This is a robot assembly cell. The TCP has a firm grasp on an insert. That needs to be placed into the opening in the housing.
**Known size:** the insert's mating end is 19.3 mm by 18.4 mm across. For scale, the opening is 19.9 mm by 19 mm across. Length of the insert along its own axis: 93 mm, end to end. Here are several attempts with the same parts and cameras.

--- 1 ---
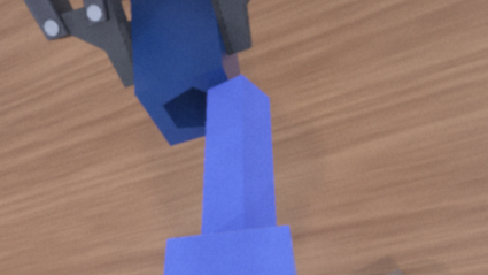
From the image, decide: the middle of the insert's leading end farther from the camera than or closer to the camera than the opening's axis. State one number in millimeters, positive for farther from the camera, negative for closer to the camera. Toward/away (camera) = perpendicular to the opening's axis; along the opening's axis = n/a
-4
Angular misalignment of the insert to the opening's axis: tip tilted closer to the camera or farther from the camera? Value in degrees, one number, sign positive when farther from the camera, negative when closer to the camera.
11
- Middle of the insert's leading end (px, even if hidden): (237,99)
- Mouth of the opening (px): (194,109)
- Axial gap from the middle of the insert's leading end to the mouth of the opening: 2 mm

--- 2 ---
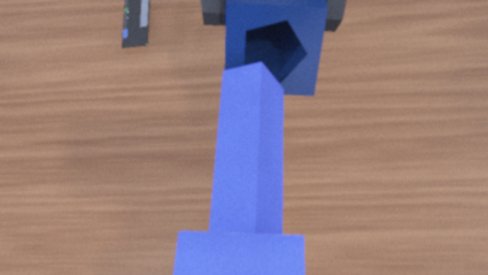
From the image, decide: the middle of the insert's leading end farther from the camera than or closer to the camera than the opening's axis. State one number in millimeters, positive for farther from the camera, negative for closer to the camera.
9
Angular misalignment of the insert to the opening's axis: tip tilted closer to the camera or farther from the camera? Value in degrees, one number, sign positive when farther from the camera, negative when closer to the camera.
-10
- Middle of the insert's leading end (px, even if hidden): (250,85)
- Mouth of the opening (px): (273,52)
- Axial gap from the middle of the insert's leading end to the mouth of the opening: 2 mm

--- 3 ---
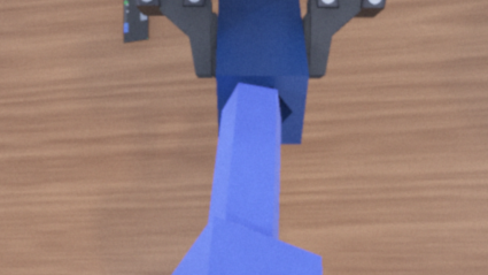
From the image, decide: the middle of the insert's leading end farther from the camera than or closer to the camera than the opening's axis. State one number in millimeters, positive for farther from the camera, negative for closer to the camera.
-4
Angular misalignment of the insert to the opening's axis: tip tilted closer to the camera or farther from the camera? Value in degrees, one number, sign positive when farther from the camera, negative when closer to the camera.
2
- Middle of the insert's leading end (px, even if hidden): (253,105)
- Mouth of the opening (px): (261,112)
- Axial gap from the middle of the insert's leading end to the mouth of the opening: 2 mm

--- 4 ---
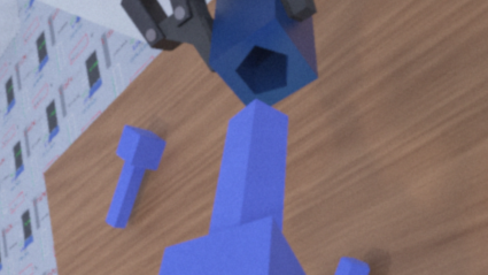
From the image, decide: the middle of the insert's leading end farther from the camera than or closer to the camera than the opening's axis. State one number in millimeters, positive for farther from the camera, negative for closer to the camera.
2
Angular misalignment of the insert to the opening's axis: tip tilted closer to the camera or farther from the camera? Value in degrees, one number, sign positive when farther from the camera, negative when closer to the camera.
4
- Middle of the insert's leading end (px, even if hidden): (259,124)
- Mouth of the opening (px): (264,71)
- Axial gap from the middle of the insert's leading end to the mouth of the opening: 29 mm

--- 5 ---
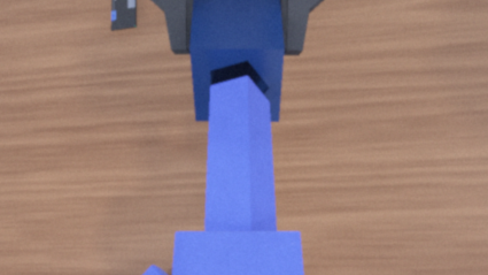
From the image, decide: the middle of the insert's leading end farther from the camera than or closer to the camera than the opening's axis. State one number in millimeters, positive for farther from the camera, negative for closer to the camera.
0
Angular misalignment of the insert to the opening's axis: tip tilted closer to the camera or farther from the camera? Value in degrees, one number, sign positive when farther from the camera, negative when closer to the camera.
0
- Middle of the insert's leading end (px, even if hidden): (237,99)
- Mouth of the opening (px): (237,87)
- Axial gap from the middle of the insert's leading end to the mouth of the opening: 6 mm

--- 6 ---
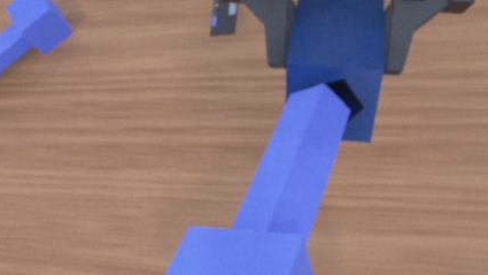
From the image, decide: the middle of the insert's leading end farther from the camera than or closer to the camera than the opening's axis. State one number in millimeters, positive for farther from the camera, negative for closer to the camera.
0
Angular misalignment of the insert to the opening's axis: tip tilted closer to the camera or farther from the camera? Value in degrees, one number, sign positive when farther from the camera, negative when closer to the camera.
0
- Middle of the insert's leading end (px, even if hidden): (319,108)
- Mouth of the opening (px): (330,105)
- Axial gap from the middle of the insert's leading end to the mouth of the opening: 2 mm

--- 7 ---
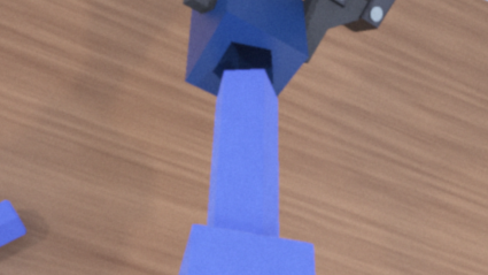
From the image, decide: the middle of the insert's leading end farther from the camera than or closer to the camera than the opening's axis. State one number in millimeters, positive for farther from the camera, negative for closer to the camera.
3
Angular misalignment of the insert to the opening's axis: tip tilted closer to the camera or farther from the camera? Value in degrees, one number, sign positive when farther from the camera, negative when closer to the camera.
-2
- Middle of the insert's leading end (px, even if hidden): (246,89)
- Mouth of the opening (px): (245,69)
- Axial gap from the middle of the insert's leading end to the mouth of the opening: 6 mm

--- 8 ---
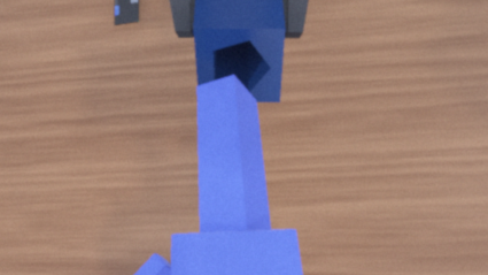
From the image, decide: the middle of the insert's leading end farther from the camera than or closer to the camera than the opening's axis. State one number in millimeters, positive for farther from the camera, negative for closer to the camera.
1
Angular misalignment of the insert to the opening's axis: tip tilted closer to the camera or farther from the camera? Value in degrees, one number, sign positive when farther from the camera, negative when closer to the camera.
-1
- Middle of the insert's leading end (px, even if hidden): (224,99)
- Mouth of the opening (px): (239,67)
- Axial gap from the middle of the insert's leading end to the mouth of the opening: 16 mm
